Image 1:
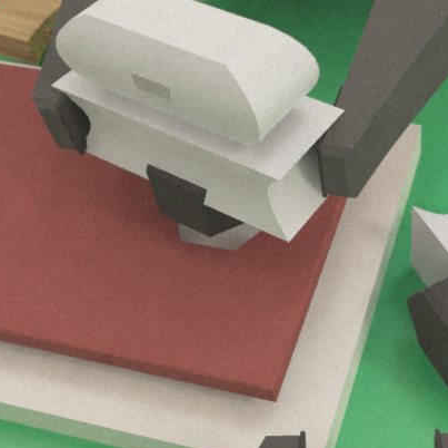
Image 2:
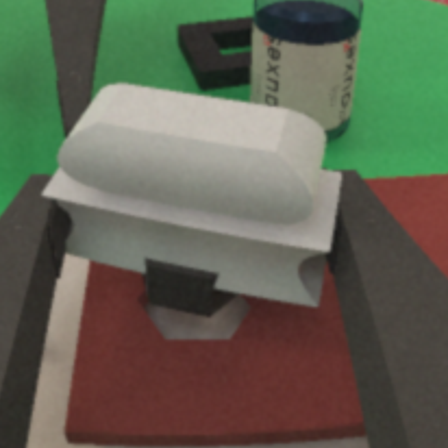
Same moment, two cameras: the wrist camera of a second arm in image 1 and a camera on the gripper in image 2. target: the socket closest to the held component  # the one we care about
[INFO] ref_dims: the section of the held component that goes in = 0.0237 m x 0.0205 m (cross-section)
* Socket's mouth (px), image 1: (224, 206)
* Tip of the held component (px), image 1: (217, 195)
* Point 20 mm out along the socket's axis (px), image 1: (204, 134)
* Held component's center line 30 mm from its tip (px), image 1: (187, 67)
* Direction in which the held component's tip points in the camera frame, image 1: [0.02, 0.62, 0.78]
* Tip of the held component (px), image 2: (194, 273)
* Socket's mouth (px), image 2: (197, 299)
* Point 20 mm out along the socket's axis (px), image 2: (196, 226)
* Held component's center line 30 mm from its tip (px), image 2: (194, 158)
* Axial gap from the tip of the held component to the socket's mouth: 6 mm
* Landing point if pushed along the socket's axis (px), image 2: (194, 292)
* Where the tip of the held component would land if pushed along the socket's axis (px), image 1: (222, 213)
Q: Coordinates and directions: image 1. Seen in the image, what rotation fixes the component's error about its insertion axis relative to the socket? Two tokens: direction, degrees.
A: anticlockwise 16
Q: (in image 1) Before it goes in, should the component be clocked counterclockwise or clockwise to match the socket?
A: counterclockwise
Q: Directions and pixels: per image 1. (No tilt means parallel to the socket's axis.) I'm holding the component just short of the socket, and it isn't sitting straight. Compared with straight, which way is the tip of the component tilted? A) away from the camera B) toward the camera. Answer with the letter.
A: B
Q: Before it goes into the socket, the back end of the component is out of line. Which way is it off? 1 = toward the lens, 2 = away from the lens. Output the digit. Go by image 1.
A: 2
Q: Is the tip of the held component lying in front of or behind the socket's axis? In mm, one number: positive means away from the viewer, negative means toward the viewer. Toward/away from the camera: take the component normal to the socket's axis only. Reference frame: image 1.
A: -2
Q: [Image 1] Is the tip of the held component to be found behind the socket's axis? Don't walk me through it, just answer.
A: No
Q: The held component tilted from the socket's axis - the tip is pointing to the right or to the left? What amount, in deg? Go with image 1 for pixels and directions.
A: Left, 2°
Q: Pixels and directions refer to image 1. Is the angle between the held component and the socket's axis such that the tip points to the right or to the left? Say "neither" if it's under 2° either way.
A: neither
